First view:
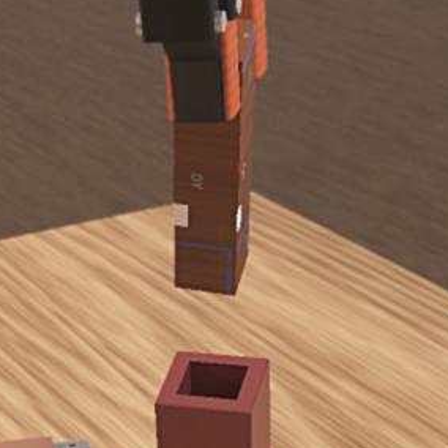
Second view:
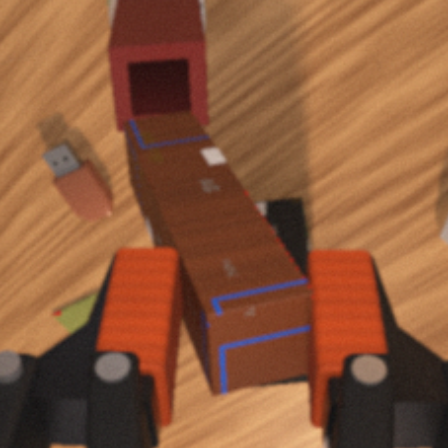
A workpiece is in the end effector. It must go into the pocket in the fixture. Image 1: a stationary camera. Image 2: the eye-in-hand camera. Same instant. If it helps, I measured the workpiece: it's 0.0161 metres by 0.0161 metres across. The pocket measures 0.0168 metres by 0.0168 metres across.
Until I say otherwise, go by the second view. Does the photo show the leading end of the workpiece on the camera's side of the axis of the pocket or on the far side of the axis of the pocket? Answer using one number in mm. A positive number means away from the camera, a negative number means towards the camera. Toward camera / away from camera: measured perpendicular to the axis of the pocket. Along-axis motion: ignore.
-1

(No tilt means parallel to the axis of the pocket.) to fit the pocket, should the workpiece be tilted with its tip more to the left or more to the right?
right

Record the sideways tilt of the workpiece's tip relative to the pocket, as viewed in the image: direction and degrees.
Left, 11°

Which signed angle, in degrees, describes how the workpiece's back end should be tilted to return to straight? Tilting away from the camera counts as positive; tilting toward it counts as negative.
+6°

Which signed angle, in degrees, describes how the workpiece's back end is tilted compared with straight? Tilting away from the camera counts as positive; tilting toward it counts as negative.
-6°

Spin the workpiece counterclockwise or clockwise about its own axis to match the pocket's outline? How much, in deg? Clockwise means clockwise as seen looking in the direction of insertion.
1 deg counterclockwise

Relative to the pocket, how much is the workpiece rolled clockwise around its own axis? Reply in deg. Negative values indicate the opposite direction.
1
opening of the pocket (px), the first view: [212, 380]
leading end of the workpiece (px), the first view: [211, 271]
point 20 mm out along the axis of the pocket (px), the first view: [210, 318]
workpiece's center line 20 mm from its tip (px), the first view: [212, 214]
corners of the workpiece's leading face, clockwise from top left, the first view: [188, 247], [248, 255], [235, 296], [174, 287]
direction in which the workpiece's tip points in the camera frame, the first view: [0.11, 0.67, 0.74]
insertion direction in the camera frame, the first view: [0.12, 0.81, 0.57]
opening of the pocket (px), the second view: [159, 87]
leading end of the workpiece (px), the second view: [160, 146]
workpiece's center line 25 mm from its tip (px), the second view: [184, 195]
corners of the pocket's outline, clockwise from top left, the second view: [126, 62], [188, 58], [191, 112], [132, 116]
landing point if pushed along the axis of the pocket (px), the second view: [159, 85]
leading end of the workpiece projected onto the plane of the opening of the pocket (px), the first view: [215, 380]
